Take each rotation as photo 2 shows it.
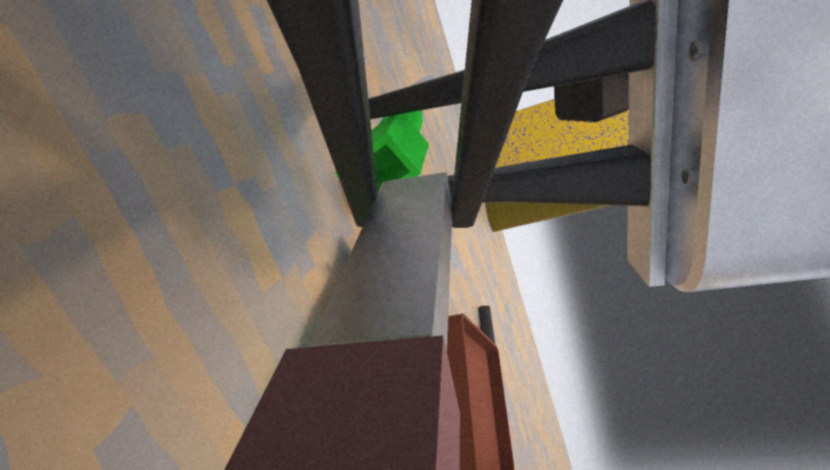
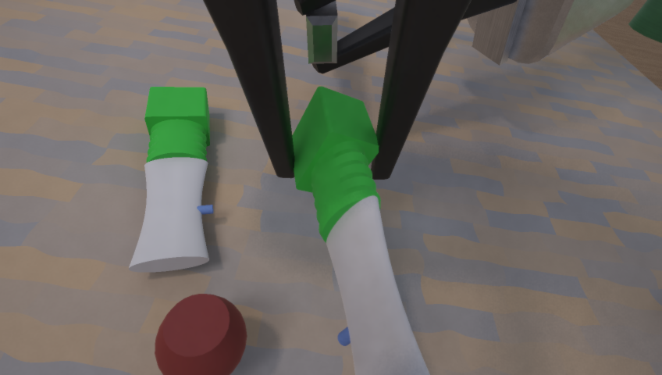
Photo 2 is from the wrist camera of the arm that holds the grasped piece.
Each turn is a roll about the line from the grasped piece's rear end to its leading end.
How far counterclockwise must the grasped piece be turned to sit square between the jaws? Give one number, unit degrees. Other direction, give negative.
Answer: 27
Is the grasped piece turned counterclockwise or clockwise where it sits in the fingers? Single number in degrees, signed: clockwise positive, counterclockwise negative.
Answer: 27
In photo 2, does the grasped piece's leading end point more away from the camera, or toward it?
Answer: Away
